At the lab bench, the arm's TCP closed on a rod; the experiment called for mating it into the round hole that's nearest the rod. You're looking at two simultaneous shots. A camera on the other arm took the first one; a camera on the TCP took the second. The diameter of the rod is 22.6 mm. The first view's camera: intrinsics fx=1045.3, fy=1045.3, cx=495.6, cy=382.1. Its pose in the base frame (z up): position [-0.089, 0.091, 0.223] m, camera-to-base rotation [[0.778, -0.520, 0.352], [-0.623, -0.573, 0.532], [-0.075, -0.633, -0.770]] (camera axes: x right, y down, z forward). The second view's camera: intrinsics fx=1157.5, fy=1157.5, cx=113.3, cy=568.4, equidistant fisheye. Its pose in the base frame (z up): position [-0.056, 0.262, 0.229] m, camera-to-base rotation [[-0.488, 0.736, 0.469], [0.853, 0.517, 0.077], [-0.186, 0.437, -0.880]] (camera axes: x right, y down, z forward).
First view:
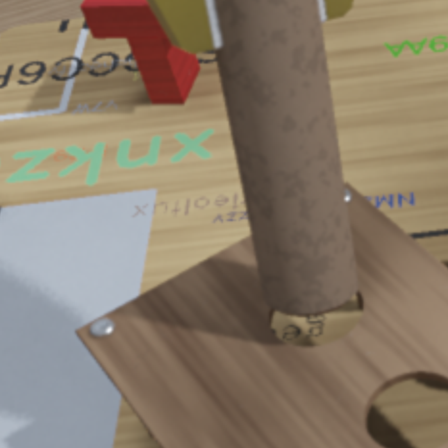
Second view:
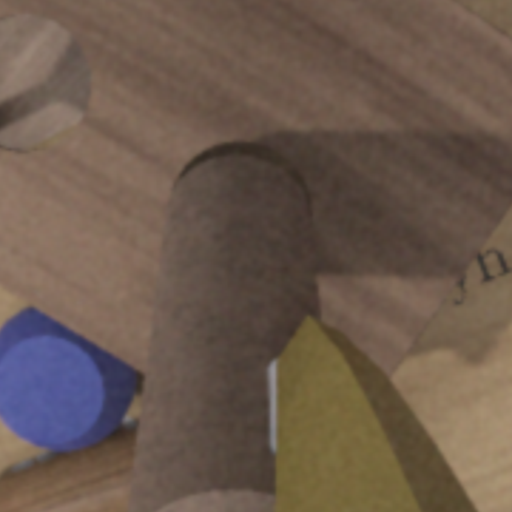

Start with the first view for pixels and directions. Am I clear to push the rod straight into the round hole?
Not yet. Swing the rod's back end 6 degrees left and 16 degrees to the near side, pivoting on its leading end. Then push it straight in.
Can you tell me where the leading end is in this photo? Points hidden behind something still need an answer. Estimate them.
(312,297)
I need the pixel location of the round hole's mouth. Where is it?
(316,311)
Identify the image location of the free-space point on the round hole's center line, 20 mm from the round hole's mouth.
(298,251)
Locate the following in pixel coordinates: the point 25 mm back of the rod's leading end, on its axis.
(295,200)
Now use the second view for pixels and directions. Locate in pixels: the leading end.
(237,216)
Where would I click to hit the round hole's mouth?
(240,211)
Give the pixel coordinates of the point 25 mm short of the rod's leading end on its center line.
(237,291)
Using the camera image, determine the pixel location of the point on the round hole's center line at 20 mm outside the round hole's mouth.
(229,231)
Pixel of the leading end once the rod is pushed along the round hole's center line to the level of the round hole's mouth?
(240,211)
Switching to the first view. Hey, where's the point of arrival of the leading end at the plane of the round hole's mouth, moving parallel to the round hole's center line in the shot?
(316,311)
